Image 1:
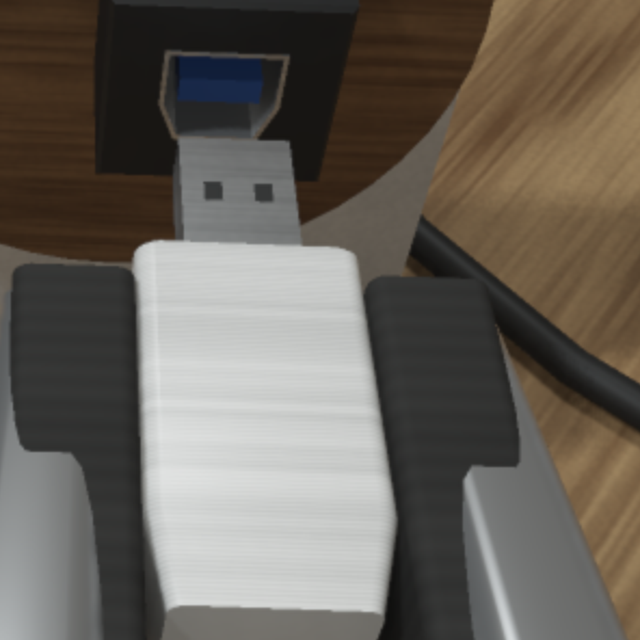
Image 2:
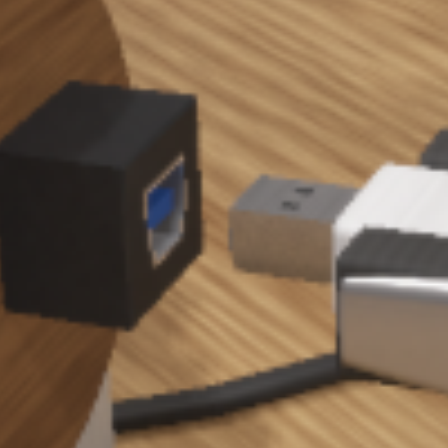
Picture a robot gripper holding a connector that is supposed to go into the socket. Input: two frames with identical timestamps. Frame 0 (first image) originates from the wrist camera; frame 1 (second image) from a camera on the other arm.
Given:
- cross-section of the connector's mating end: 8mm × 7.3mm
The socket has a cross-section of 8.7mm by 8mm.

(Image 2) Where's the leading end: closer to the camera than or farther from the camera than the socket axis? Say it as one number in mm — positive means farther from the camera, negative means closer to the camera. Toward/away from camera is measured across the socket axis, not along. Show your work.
Image 2: leading end at (243, 225), socket at (166, 212)
Image 1: leading end at (227, 173), socket at (220, 97)
Let g be the gap along the axis, d the offset away from image 2's camera, and s the offset downward in image 2
s ≈ 0.2 mm
In image 2 it looks 7.7 mm out along the axis: 0.92 g + 0.39 d = 7.7
In image 1 it looks 0.0 mm across the axis (right is positive): 0.78 d - 0.62 s = 0.0
Solving: g = 8.3 mm, d = 0.2 mm
=> 0.2
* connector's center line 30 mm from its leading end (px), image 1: (255, 510)
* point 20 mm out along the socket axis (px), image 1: (237, 288)
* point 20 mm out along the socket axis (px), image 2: (355, 238)
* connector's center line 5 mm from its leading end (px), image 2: (290, 231)
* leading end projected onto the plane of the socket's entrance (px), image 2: (166, 214)
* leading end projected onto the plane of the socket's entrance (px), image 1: (220, 100)
